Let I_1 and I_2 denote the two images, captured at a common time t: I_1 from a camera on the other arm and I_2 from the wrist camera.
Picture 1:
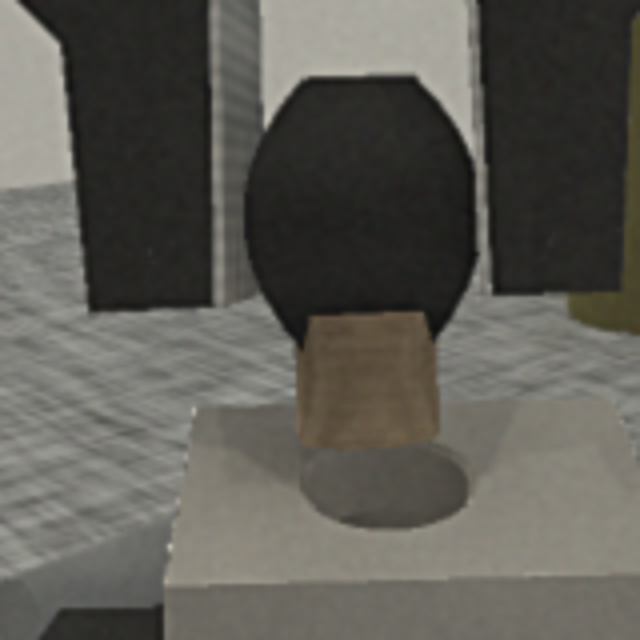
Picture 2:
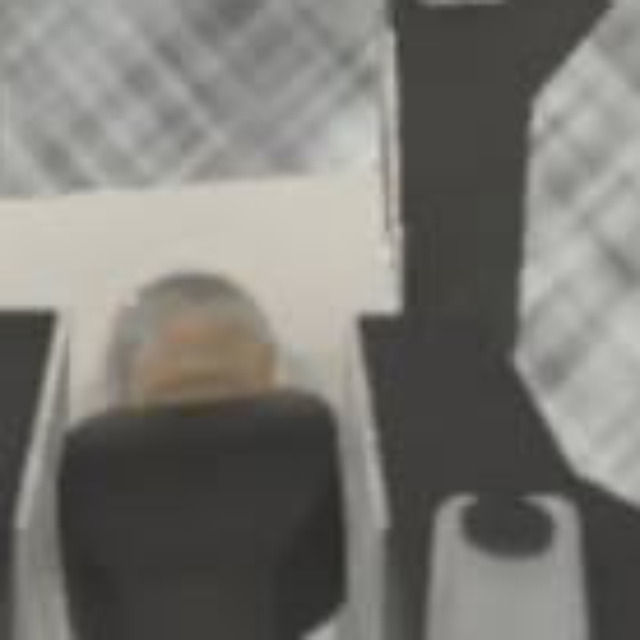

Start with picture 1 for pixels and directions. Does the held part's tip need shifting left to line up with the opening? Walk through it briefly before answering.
Tip at (369, 438), opening at (388, 480)
Gap along the axis ≈ 2.7 mm
Pushed straight in, it lands at (369, 472)
Its miss has a component of 19.3 px left
Scale that way ≈ 13.87 px/mm
Offset = 19.3 / 13.87 = 1.4 mm
Answer: No

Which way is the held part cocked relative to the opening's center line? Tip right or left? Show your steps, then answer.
Tip at (369, 438)
20 mm back along its center line: (359, 157)
If it were straight, that would be at (370, 173)
The difference has a component of 12.2 px left
At about 13.85 px/mm, that's 12.2 / 13.85 = 0.9 mm
Its back end leans asin(0.9 / 20) = 3° that way, so its tip points right
Answer: Right

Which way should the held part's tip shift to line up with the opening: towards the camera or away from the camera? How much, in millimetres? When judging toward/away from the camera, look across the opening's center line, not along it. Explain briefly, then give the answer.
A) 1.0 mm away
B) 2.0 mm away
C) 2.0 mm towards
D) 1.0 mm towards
Tip at (369, 438), opening at (388, 480)
Gap along the axis ≈ 2.7 mm
Pushed straight in, it lands at (369, 472)
Its miss has a component of 7.6 px away from the camera
Scale that way ≈ 7.39 px/mm
Offset = 7.6 / 7.39 = 1.0 mm
Answer: D

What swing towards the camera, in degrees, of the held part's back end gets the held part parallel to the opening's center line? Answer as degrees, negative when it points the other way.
21
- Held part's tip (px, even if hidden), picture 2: (206, 383)
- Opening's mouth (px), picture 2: (189, 363)
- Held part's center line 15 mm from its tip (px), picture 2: (202, 504)
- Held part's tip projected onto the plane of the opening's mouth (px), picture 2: (208, 379)
